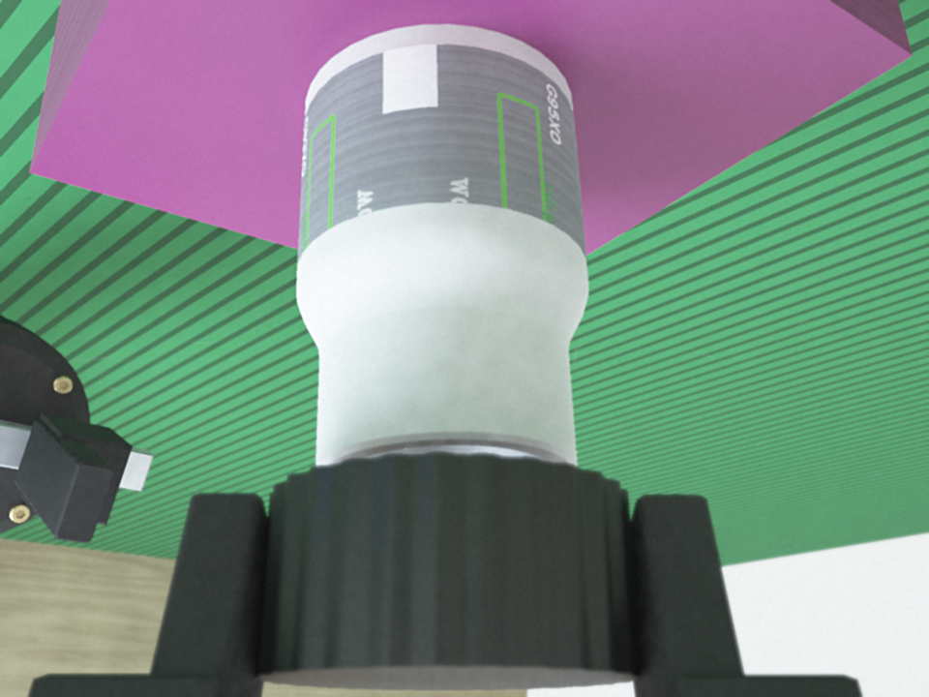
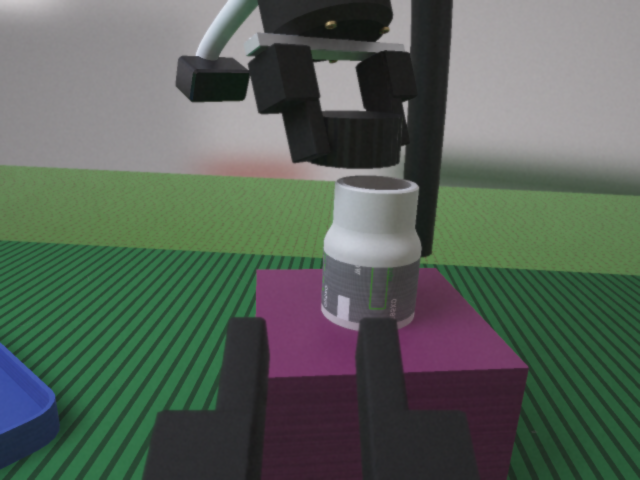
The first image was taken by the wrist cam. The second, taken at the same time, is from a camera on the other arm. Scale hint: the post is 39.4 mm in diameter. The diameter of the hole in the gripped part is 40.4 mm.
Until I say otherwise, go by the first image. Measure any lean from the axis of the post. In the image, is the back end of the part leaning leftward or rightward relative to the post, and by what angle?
Leftward, 2°
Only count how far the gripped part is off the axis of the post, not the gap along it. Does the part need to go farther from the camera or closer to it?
Farther from the camera, by 17.4 mm.
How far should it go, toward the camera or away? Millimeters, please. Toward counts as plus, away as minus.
-17.4 mm
